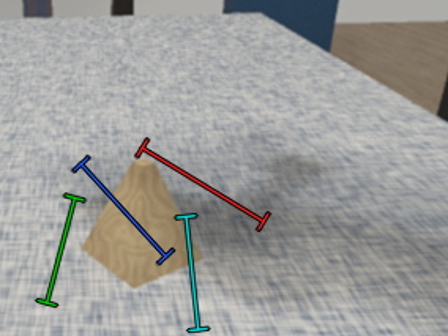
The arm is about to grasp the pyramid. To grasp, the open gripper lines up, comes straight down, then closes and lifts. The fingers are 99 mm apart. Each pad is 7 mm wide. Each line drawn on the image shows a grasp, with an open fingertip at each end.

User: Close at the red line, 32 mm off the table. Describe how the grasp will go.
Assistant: The fingers miss it, and close on air.
